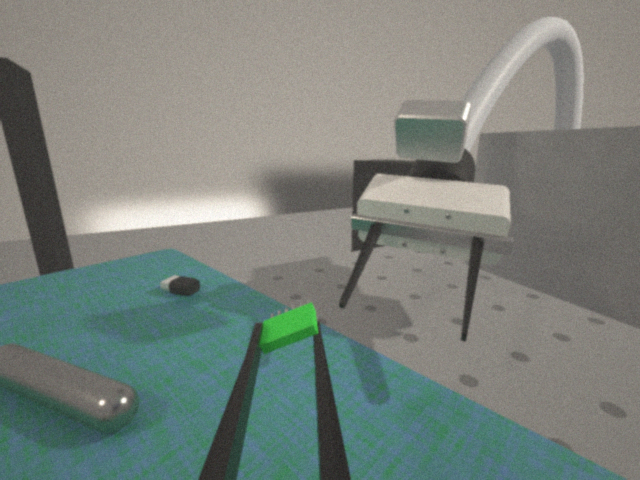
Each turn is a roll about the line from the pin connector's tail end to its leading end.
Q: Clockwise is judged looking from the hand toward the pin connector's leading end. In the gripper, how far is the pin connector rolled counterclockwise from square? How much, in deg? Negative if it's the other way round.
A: +21
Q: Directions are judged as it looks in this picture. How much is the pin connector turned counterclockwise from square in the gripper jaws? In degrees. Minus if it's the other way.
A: +21
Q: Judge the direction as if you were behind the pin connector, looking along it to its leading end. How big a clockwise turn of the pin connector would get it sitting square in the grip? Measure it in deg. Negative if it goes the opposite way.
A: +21
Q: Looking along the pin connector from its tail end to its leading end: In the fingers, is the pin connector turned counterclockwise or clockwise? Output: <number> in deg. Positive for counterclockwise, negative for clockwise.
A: +21
